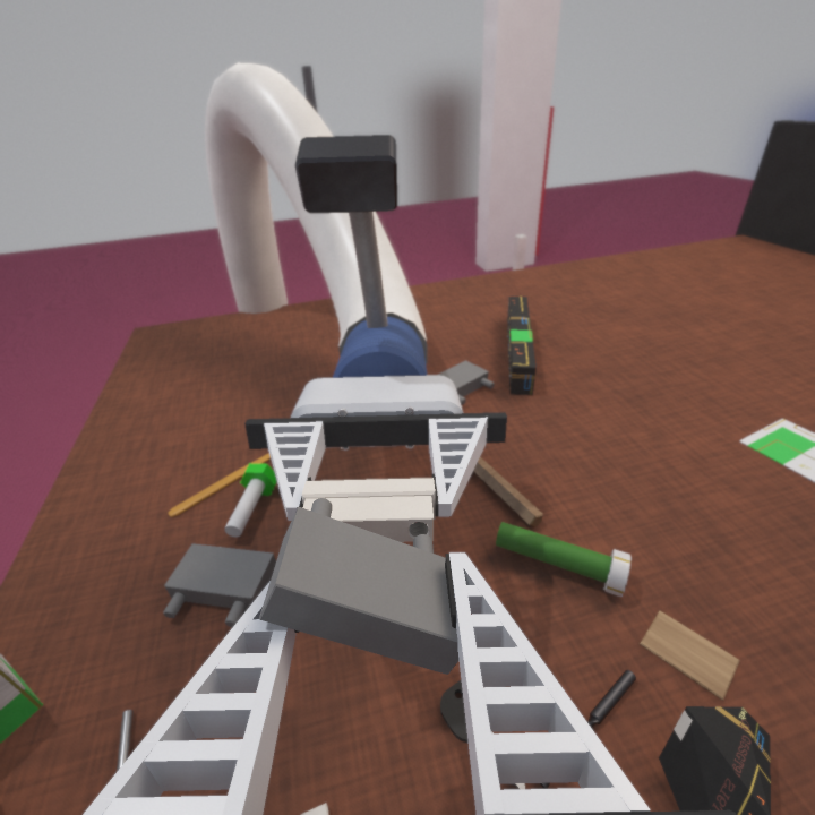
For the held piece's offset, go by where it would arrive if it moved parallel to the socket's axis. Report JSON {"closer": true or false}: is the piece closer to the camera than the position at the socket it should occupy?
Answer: {"closer": true}

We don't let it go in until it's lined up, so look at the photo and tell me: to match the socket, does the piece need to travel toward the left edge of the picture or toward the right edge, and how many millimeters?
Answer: Toward the left edge, 2.1 mm

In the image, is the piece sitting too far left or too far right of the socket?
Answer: Right

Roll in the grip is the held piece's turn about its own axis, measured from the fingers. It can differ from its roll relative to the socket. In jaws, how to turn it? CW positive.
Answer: -26.5°

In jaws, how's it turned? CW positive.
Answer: +26.5°

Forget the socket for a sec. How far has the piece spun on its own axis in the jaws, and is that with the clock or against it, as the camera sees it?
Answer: 26.5 degrees with the clock

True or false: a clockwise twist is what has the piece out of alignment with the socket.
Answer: True

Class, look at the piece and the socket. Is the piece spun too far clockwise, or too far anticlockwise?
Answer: clockwise
